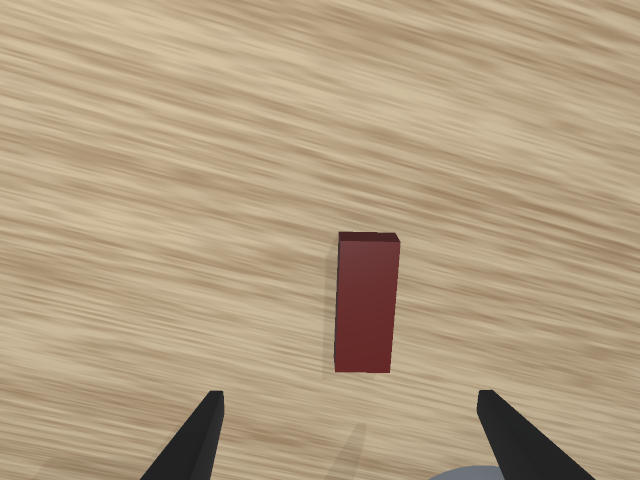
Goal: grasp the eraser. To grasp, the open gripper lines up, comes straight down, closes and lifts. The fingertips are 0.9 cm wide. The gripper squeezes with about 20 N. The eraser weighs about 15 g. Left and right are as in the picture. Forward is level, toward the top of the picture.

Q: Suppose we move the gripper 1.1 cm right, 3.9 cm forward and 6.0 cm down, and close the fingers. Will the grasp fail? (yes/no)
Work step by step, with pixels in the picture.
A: Open fingertips: (273, 221) and (464, 222)
Their height above the table: 0.9 cm
Way in: clear.
Between the pads: nothing. They close 0.2 cm to the side of it.
Answer: yes

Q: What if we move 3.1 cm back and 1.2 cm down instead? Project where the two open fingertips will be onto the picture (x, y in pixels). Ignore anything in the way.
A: (235, 456) and (457, 455)

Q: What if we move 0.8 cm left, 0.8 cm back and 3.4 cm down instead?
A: (218, 363) and (422, 363)
